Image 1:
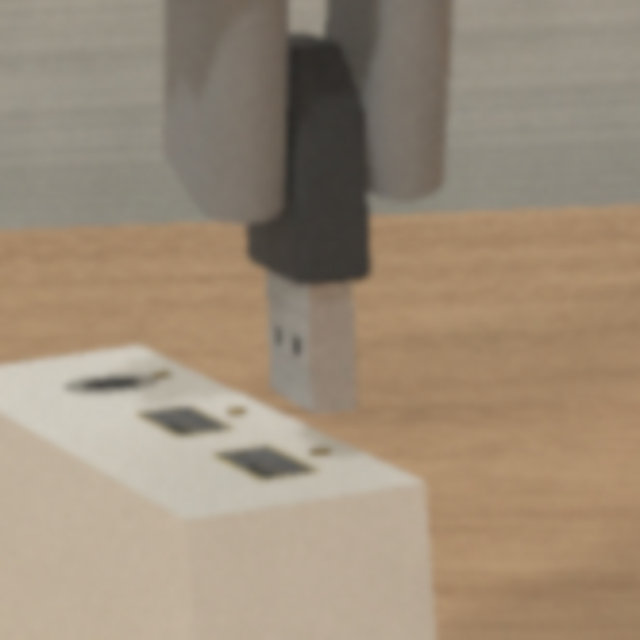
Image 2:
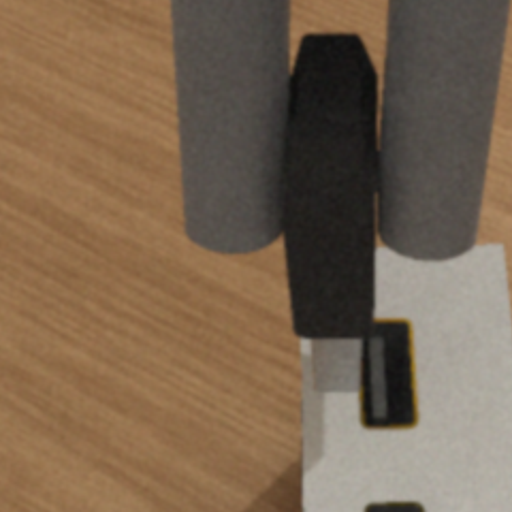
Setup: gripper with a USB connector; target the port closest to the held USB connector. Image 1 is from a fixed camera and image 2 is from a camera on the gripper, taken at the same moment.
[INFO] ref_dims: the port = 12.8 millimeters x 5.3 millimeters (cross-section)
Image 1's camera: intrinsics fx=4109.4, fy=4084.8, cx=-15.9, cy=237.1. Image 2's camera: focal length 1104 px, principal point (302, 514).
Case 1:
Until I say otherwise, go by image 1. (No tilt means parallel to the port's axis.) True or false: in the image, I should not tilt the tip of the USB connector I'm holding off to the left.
True

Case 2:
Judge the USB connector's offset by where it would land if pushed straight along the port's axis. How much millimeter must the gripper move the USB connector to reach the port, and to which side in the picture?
5 mm to the left

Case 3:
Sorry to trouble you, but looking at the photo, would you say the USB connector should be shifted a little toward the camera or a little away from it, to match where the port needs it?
toward

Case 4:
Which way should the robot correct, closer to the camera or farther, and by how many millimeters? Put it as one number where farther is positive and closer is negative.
-1 mm
